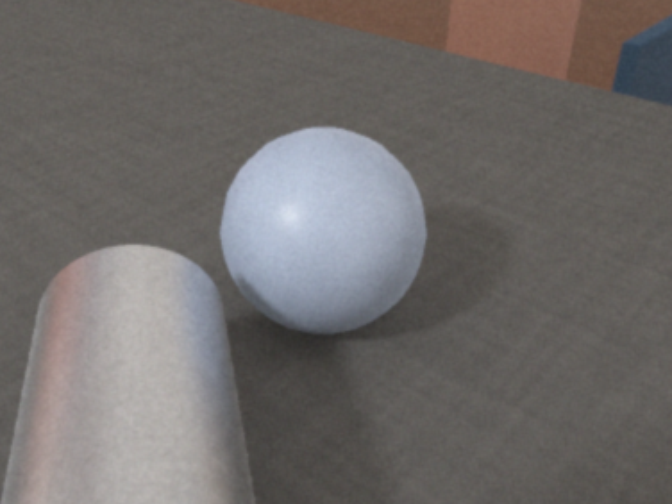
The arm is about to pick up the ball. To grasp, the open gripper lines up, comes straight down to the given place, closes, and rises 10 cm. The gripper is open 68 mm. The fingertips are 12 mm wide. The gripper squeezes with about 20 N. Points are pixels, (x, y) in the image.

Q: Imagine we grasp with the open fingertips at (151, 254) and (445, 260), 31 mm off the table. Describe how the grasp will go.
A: It slips out as the fingers close.
